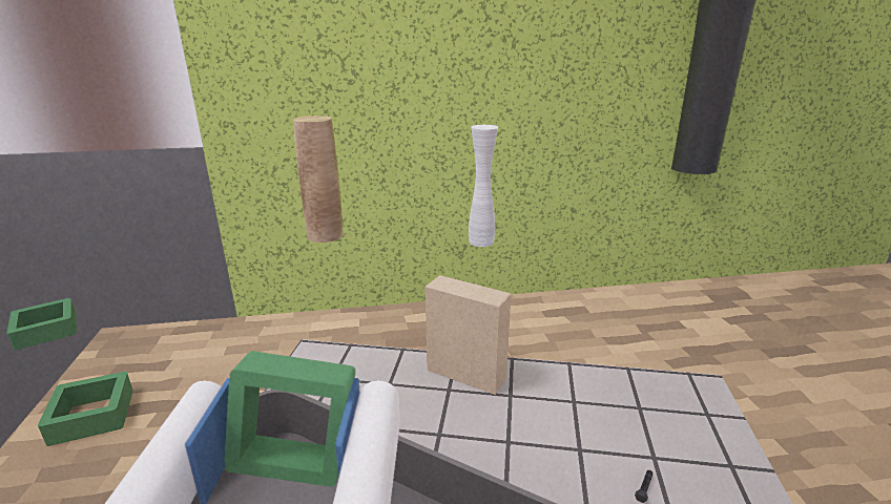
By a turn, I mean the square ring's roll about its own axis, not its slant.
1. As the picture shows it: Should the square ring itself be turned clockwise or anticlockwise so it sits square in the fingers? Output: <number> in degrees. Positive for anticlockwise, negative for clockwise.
9
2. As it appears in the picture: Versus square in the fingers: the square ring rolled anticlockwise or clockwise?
clockwise
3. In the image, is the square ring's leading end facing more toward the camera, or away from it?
away
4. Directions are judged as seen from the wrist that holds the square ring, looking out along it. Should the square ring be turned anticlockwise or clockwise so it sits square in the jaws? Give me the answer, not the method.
anticlockwise
